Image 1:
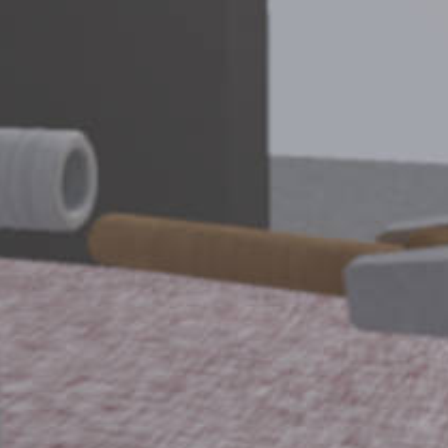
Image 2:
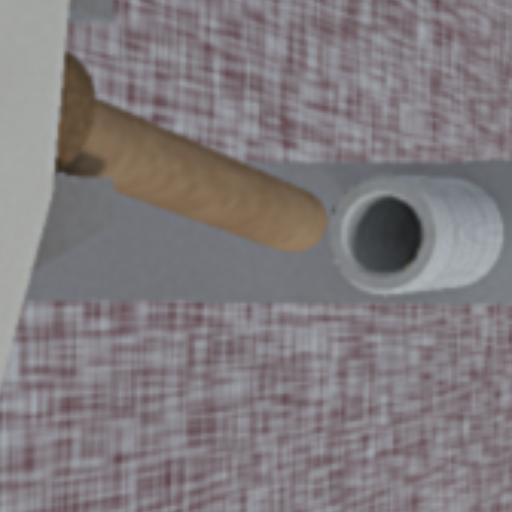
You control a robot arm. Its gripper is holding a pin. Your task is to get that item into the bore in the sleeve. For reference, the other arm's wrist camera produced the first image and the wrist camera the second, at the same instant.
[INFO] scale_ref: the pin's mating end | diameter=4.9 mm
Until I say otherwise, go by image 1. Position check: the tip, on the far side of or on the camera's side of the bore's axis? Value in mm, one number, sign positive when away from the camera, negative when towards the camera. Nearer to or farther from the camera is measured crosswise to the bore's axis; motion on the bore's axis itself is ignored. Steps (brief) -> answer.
Image 1: tip at [93, 237], bore at [77, 181]
Image 2: tip at [308, 226], bore at [382, 234]
Let g be the gap along the axis, d the offset away from image 1's camera, and s the offset downward in image 1
s ≈ 5.2 mm
In image 1 it looks 1.7 mm out along the axis: 0.9 g + 0.43 d - 0.01 s = 1.7
In image 2 it looks -0.8 mm across the axis (down is positive): 0.97 d - 0.24 s = -0.8
Solving: g = 1.7 mm, d = 0.5 mm
Answer: 0.5

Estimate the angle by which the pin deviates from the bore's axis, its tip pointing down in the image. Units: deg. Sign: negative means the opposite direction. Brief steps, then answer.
Tip at [93, 237]
20 mm back along its center line: [280, 260]
If it were straight, that would be at [298, 250]
The difference has a component of 10.7 px down in the image
At about 11.35 px/mm, that's 10.7 / 11.35 = 0.9 mm
Its rear end leans asin(0.9 / 20) = 3° that way, so its tip points up in the image
Answer: -3

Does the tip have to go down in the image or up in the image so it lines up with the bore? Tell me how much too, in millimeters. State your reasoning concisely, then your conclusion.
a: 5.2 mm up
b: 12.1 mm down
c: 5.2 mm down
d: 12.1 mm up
Tip at [93, 237], bore at [77, 181]
Gap along the axis ≈ 1.7 mm
Pushed straight in, it lands at [76, 236]
Its miss has a component of 55.1 px down in the image
Scale that way ≈ 10.63 px/mm
Offset = 55.1 / 10.63 = 5.2 mm
Answer: a

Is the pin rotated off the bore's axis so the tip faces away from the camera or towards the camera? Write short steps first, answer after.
If it were straight, the pin would be seen about 66° from end-on
It's seen about 54° from end-on
Its rear end leans 66 - 54 = 12° towards the camera, so its tip points away from the camera
Answer: Away
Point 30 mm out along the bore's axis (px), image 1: [390, 196]
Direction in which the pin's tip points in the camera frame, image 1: [-0.89, -0.07, 0.45]
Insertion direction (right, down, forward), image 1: [-0.96, -0.04, 0.26]
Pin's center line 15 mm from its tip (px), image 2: [199, 183]
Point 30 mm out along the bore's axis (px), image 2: [153, 241]
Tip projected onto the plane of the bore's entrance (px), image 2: [319, 226]
